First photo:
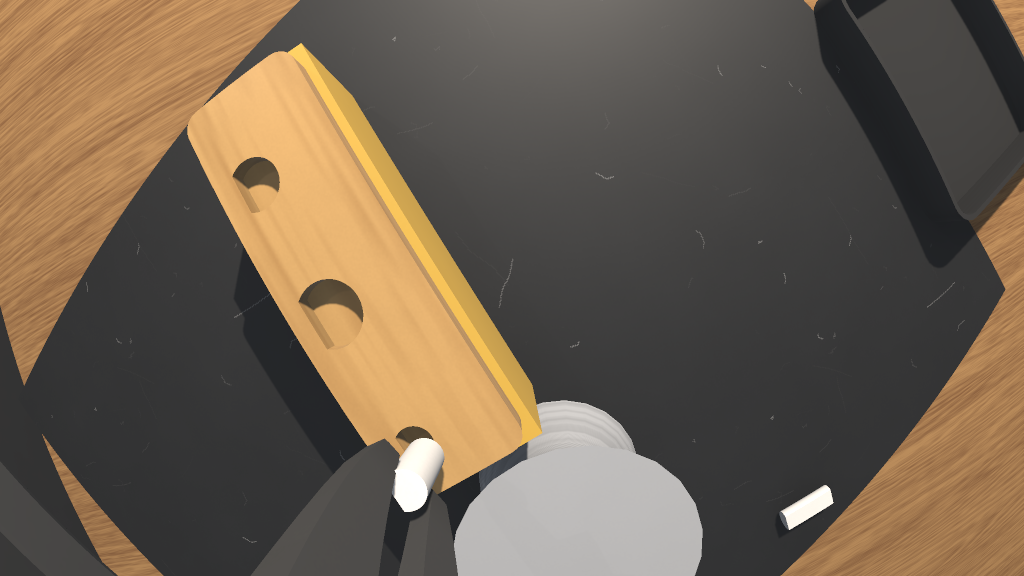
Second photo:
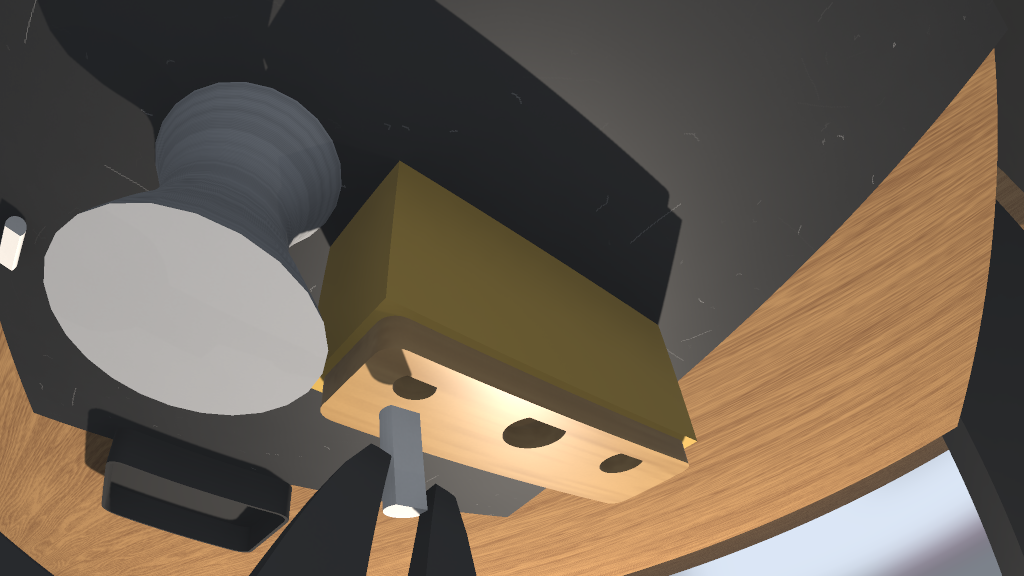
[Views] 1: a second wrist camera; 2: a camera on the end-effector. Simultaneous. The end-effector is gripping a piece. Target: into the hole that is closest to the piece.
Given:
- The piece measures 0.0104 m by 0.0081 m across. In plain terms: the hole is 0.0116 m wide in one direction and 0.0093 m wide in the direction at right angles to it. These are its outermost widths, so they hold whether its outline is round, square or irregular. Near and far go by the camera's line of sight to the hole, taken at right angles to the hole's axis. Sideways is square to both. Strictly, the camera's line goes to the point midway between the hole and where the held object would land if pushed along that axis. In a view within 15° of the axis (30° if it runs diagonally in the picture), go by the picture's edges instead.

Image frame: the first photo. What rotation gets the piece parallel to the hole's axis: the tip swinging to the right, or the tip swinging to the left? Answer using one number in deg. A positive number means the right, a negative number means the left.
-3
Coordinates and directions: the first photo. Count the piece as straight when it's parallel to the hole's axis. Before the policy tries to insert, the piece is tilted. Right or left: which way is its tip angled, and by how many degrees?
Right, 3 degrees
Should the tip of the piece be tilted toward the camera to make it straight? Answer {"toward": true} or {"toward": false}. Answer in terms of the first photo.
{"toward": true}
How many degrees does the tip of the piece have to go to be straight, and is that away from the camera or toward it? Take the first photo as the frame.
2°, toward the camera
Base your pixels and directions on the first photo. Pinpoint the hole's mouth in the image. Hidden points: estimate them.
(414, 445)
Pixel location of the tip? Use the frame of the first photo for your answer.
(425, 456)
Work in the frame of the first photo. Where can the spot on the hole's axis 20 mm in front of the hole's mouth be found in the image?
(402, 472)
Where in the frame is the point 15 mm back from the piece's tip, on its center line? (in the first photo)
(414, 474)
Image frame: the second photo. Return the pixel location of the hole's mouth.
(414, 387)
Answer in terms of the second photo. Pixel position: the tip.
(399, 414)
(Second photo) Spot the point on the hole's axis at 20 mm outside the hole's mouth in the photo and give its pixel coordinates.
(414, 456)
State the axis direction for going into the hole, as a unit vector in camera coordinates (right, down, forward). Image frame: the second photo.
[-0.09, -0.72, 0.69]
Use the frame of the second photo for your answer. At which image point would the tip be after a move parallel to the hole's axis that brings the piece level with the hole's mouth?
(400, 390)
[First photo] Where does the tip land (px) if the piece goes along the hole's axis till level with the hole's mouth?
(428, 447)
